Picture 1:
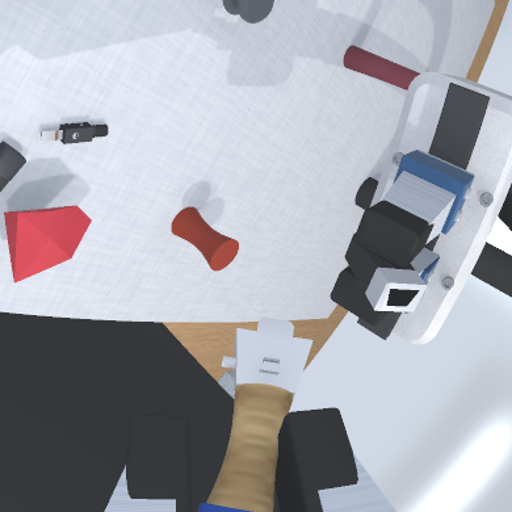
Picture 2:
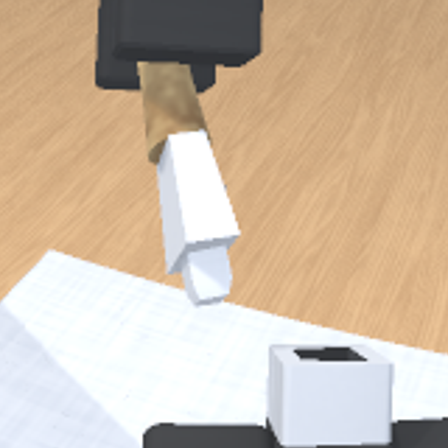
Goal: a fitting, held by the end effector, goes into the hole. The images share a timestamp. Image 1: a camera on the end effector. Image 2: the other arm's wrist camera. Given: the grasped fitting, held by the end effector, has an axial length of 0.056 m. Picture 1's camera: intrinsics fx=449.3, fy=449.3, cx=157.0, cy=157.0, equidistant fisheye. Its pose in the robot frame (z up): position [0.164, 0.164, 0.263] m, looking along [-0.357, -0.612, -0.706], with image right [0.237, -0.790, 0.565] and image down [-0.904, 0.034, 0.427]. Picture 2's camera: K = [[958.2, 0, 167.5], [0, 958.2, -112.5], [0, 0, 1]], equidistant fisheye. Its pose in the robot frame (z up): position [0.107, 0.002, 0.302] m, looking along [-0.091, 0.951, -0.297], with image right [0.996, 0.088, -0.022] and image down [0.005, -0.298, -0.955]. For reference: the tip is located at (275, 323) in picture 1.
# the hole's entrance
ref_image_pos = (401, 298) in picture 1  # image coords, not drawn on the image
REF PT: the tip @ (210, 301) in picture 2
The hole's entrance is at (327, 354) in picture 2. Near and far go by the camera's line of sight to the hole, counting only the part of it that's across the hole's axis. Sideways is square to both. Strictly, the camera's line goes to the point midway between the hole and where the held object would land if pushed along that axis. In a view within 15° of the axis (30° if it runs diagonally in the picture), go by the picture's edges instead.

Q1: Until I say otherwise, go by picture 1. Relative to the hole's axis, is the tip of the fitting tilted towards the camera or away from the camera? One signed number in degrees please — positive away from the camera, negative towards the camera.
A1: -1
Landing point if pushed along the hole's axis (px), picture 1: (274, 318)
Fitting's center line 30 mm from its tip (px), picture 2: (163, 68)
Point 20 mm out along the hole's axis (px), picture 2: (331, 120)
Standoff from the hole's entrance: 2 mm
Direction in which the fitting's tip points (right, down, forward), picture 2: [0.18, 0.82, -0.55]

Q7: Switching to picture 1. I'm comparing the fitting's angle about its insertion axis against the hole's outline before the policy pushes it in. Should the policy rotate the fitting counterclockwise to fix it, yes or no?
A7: No.

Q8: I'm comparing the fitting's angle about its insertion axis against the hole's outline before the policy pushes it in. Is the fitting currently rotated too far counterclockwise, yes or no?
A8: Yes.
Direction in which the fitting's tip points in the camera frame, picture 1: [0.29, -0.50, 0.81]
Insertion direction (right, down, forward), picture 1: [0.03, -0.36, 0.93]
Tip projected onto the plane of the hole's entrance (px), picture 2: (210, 316)
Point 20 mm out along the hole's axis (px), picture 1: (435, 353)
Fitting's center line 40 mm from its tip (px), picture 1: (244, 487)

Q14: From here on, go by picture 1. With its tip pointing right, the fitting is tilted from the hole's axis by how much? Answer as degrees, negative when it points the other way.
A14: 19

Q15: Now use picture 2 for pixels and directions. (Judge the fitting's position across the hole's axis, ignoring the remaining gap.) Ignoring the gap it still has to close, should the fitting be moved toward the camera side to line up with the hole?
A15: Yes

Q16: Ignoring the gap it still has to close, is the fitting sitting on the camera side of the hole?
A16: No
